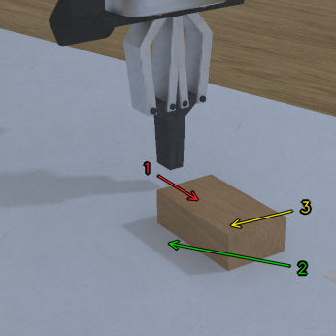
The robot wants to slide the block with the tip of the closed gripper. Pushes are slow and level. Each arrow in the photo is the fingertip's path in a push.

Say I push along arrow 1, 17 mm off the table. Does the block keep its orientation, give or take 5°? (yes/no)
yes
